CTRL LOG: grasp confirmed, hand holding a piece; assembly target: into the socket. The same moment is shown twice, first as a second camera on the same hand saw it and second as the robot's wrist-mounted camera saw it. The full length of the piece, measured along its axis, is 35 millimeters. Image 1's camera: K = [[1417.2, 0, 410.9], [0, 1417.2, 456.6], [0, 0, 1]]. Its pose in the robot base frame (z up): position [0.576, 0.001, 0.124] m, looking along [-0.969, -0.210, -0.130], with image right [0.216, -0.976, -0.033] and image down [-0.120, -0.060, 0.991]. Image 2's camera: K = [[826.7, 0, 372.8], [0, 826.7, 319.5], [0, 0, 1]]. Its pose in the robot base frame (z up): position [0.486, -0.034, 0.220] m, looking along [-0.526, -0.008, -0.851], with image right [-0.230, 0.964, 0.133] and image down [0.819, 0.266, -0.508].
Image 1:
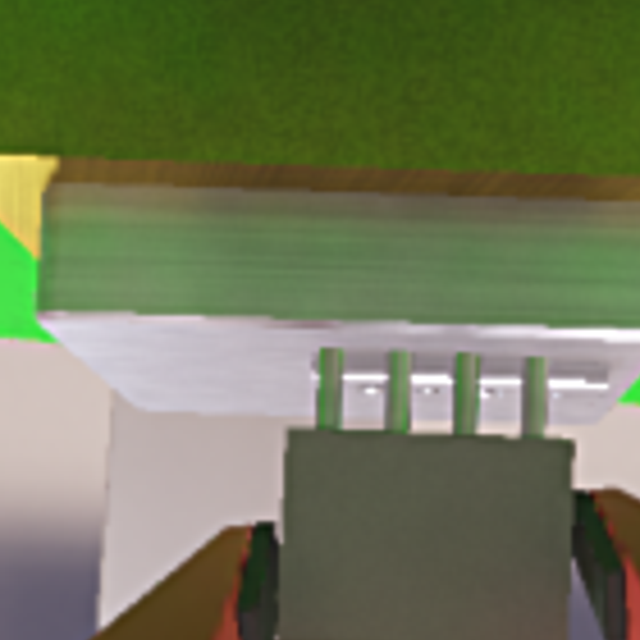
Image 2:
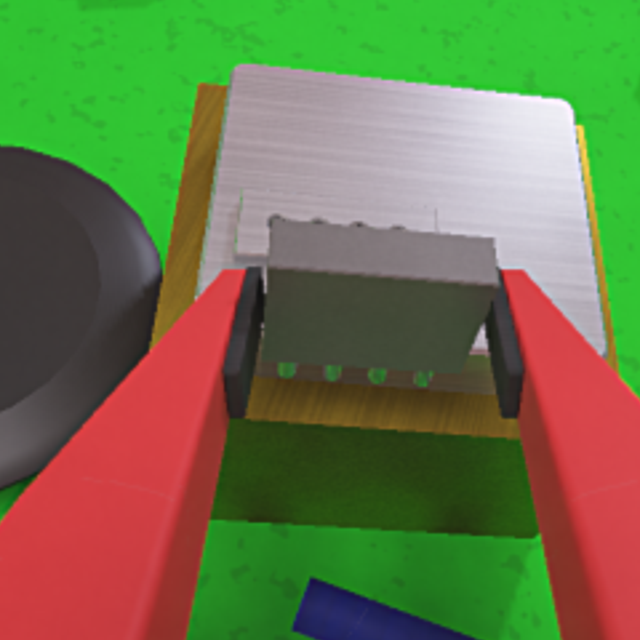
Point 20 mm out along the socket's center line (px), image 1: [453, 534]

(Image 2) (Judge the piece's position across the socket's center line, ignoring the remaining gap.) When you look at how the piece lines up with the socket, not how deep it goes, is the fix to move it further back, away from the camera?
Yes

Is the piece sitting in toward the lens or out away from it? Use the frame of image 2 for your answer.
in
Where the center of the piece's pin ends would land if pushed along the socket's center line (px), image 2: [353, 378]
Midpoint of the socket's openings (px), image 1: [457, 392]
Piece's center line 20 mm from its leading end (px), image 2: [370, 310]

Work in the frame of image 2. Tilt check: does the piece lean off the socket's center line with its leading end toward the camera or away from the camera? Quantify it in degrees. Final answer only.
3° toward
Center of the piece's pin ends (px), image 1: [433, 353]
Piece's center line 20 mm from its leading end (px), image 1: [426, 523]
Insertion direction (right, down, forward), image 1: [0.03, -0.99, 0.13]
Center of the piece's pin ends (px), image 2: [354, 374]
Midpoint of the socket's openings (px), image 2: [339, 229]
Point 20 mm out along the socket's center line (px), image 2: [350, 161]
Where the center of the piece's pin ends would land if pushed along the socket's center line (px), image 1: [434, 341]
